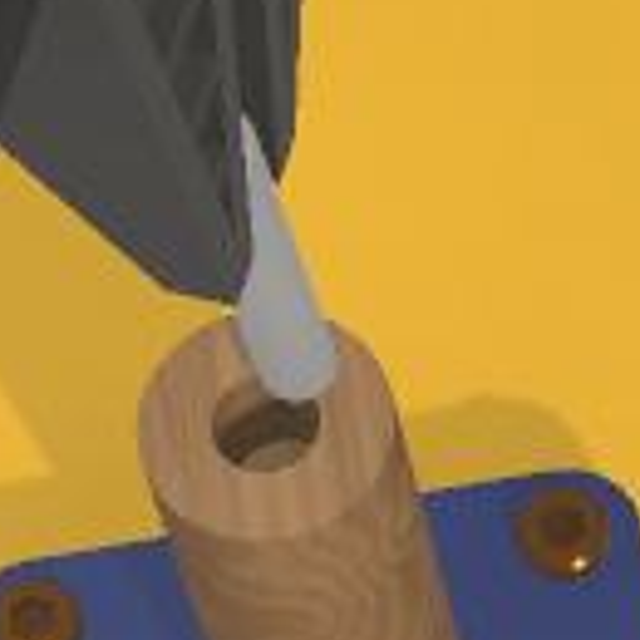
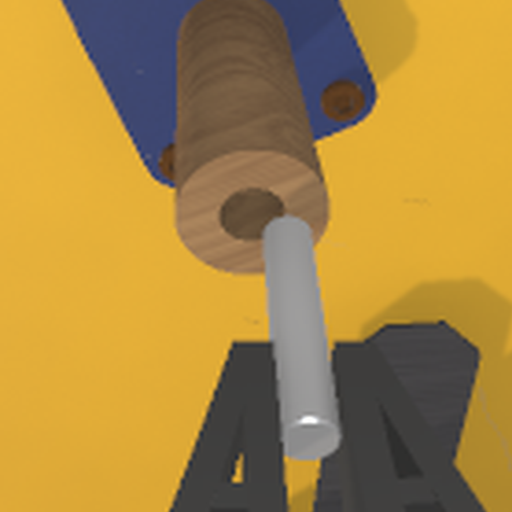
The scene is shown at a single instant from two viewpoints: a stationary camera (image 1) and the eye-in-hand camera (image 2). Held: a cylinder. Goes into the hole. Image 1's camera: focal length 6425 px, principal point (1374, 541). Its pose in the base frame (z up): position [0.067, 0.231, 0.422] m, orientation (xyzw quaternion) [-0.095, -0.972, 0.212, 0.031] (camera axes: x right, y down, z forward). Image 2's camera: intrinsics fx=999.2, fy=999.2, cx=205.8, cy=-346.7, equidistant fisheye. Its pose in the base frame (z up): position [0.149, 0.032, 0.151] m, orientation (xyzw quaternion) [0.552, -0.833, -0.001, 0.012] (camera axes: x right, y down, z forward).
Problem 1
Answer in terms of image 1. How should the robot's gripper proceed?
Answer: Shift the cylinder 3.0 mm to the left and 2.2 mm nearer to the camera. Then slide it straight in.
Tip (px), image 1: (299, 366)
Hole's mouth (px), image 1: (265, 423)
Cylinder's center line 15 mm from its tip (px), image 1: (259, 262)
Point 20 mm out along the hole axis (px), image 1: (219, 276)
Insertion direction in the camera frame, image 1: [-0.02, 0.42, 0.91]
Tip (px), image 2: (286, 234)
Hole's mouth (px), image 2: (252, 215)
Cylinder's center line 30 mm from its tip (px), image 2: (308, 430)
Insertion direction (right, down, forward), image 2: [-0.02, -0.01, 1.00]
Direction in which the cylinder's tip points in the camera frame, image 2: [0.02, 0.01, 1.00]
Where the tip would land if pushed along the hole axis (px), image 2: (285, 225)
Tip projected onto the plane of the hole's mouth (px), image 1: (302, 379)
